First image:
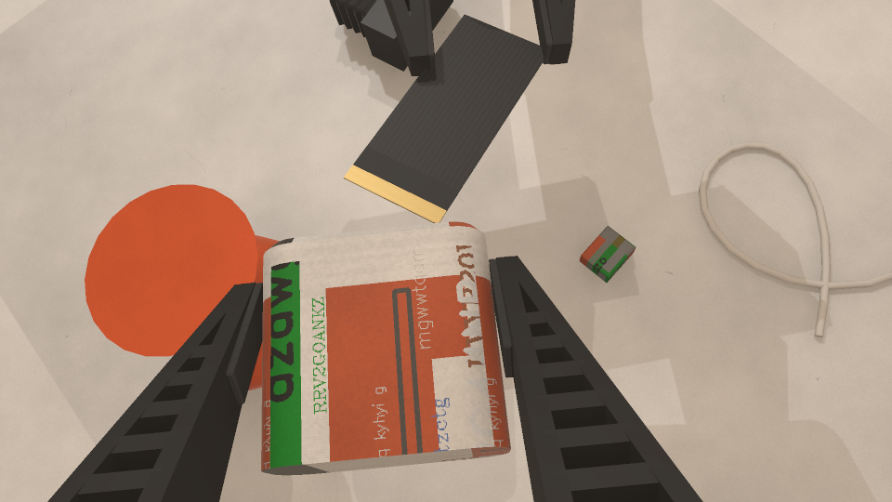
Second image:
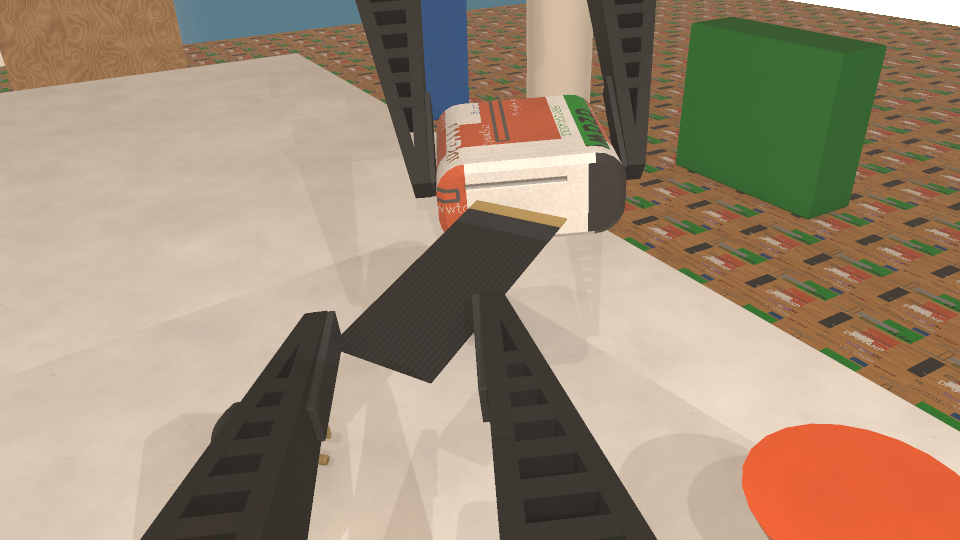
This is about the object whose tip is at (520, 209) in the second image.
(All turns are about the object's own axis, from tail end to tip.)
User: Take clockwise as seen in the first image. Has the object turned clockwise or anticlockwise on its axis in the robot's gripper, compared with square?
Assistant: clockwise
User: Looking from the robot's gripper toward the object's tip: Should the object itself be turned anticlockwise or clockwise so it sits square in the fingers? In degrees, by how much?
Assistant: clockwise, 2 deg
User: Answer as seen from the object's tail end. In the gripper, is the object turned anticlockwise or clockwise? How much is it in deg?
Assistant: anticlockwise, 2 deg
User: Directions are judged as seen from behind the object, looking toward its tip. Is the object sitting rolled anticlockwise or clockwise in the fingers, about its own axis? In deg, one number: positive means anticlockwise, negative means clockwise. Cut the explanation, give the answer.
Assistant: 2
